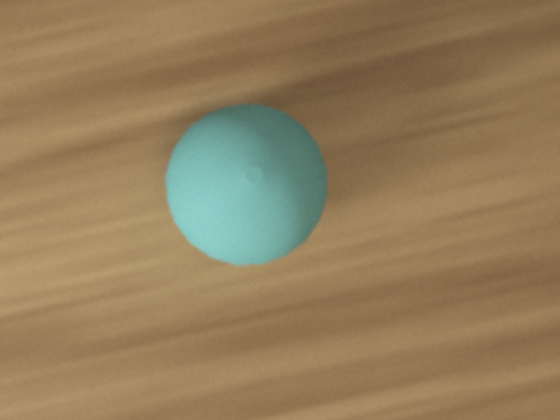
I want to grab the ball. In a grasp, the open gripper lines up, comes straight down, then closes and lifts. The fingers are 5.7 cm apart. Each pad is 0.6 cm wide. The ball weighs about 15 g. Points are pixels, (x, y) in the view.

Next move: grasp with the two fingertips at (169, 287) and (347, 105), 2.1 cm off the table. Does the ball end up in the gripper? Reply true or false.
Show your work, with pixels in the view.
Way in: clear.
The fingers overlap it by 1.5 cm from their tips.
Width at the pads: 3.5 cm
Once gripped, the pads press on it about 15° from head-on.
Weight: about 15 g
Center of mass: (246, 184), 0.4 cm horizontally from the middle of where it's gripped
The pads can hold that.
Answer: true
